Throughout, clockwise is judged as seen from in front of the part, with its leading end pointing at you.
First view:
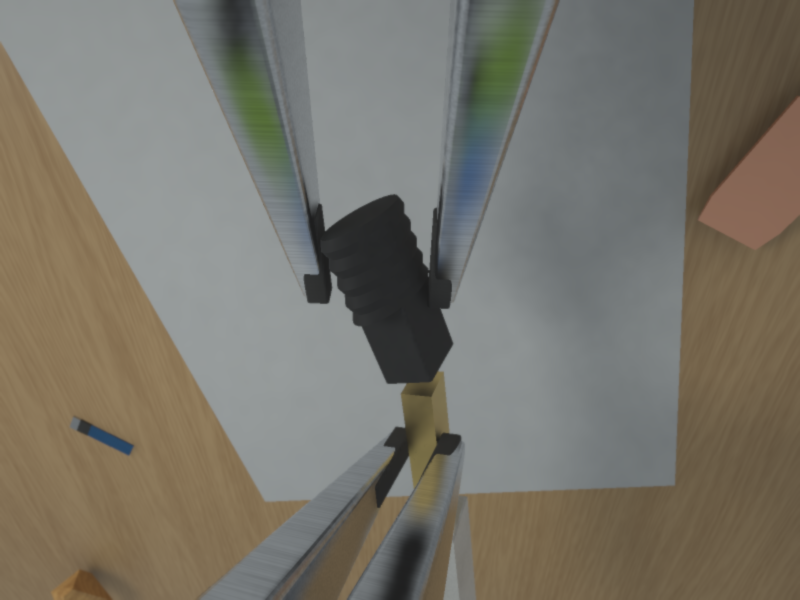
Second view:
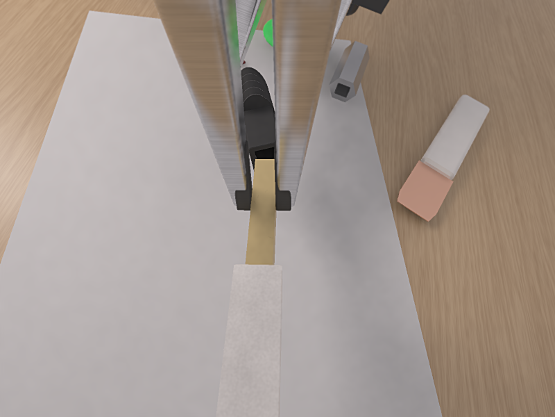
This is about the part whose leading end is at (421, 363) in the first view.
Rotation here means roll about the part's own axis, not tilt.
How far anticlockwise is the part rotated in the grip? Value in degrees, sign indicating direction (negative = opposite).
23
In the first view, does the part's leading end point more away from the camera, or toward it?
Away
